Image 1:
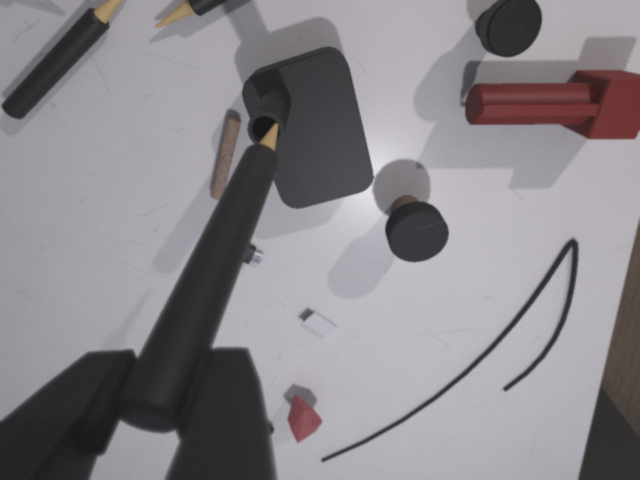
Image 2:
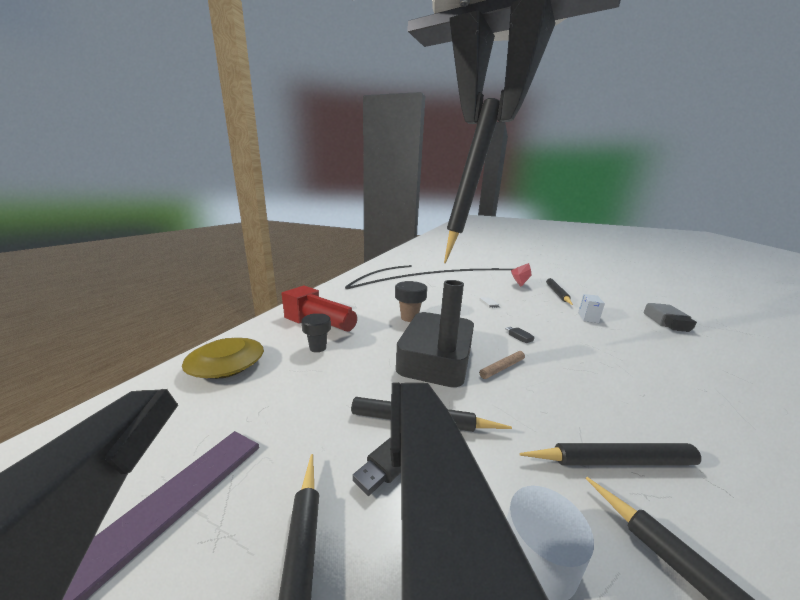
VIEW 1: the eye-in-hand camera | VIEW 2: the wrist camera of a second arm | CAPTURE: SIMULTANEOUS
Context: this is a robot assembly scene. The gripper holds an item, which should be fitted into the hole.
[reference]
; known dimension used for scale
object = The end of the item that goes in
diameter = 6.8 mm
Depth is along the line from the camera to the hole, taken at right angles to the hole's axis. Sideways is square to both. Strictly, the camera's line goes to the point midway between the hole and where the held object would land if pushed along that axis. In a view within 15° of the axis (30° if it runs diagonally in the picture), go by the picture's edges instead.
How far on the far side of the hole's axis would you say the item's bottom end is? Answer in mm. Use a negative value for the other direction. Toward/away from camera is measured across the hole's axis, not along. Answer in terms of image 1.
-8

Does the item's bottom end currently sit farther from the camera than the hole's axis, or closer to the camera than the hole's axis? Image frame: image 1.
Closer

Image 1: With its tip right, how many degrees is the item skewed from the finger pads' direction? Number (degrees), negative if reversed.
8

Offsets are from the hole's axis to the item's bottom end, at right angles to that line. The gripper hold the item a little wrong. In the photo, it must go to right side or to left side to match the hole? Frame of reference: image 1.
Left side

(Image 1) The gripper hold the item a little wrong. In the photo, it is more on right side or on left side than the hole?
Right side

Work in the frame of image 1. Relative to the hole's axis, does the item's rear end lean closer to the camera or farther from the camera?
Farther

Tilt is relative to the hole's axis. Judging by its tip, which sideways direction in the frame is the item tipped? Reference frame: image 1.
Right

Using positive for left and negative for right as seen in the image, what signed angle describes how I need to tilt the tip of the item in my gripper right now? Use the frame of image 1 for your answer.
2°

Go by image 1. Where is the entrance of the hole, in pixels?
[265, 130]

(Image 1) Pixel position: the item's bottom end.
[276, 125]

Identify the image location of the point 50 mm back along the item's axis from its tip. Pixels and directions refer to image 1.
[236, 216]

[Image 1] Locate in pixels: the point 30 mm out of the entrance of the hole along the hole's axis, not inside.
[254, 157]

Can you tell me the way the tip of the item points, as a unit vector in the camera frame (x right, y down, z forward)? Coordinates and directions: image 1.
[0.12, -0.68, 0.72]

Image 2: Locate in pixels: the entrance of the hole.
[453, 282]

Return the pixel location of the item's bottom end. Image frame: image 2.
[444, 263]

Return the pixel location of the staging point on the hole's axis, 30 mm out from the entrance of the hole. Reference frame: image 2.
[458, 240]

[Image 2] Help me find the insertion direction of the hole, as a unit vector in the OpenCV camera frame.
[-0.04, 0.93, 0.37]

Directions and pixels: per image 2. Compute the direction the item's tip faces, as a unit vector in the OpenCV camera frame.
[-0.25, 0.93, 0.27]

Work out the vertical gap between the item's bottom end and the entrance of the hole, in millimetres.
14 mm

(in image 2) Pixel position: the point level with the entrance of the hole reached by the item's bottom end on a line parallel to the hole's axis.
[442, 283]

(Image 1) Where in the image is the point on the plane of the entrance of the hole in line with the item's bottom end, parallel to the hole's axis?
[279, 115]

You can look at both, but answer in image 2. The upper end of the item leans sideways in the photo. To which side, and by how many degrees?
Right, 11°

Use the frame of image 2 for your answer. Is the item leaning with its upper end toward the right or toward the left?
Its upper end is leaning toward the right.
